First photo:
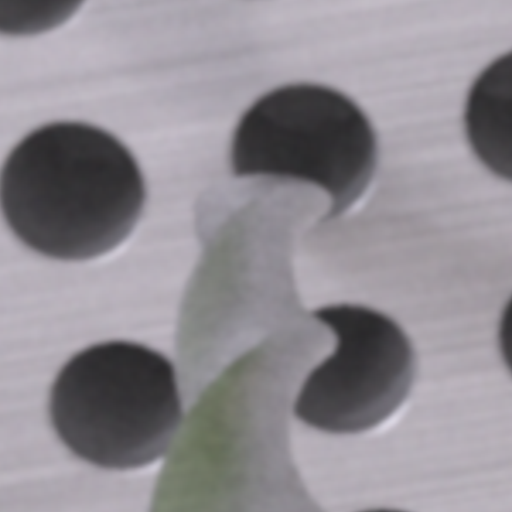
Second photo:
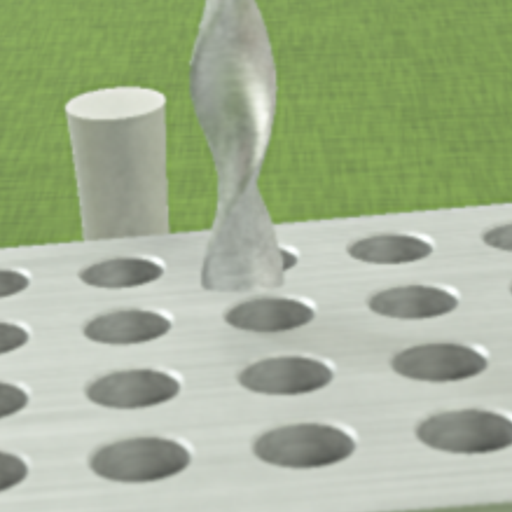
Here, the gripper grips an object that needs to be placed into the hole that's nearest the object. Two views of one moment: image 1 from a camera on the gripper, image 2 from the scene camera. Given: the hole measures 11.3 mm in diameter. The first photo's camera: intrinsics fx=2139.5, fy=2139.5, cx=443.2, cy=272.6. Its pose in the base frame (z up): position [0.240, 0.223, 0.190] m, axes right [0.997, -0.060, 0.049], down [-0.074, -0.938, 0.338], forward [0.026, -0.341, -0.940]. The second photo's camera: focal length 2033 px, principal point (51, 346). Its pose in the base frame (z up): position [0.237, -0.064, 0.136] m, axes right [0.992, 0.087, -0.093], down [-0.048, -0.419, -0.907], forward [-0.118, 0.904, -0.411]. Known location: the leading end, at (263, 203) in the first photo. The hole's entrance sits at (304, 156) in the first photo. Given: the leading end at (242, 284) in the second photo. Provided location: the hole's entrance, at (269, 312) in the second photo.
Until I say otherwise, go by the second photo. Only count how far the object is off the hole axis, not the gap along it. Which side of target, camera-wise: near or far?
Near.

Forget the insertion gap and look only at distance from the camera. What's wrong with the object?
Too close to the camera.

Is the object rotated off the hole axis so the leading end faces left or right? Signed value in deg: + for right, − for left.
0

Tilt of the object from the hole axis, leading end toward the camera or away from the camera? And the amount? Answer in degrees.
Away, 2°

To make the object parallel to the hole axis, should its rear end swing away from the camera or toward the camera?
Away
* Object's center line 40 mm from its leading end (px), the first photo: (250, 437)
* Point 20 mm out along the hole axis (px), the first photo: (300, 239)
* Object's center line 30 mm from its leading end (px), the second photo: (231, 58)
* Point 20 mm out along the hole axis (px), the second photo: (262, 164)
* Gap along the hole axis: 5 mm
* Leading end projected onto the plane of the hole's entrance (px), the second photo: (244, 320)
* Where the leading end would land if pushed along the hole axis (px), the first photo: (265, 184)

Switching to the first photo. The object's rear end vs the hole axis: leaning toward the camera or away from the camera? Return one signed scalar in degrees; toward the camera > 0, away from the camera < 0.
-2

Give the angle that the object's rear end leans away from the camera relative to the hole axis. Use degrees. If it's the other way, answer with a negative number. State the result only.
+2

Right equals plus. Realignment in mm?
3 mm

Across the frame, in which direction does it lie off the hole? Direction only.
left
